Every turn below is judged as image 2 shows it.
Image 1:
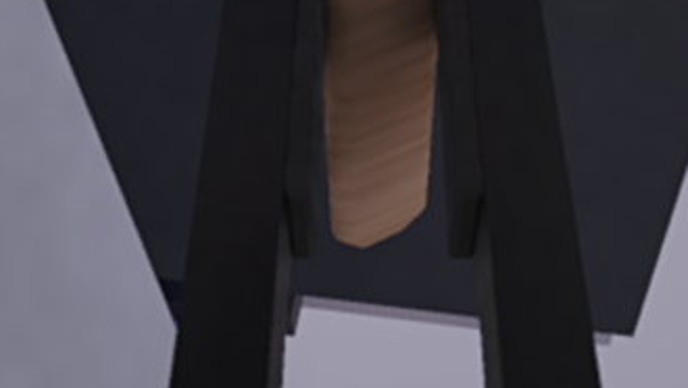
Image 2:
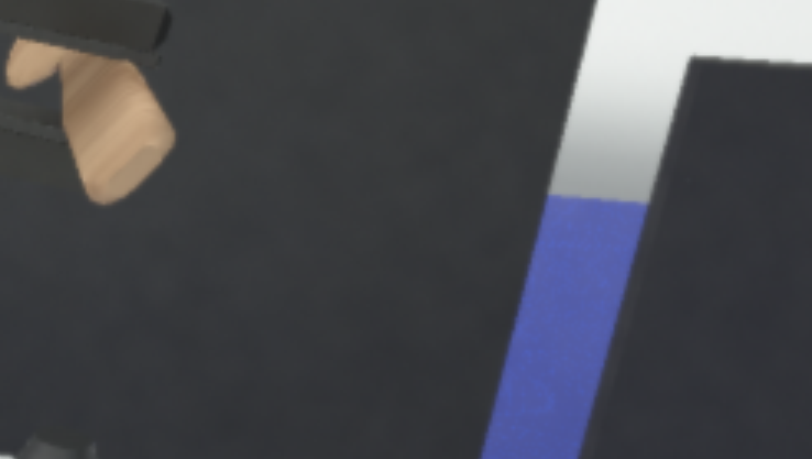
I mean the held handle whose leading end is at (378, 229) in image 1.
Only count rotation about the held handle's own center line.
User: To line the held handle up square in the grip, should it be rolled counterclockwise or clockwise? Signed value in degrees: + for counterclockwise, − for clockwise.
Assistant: 27
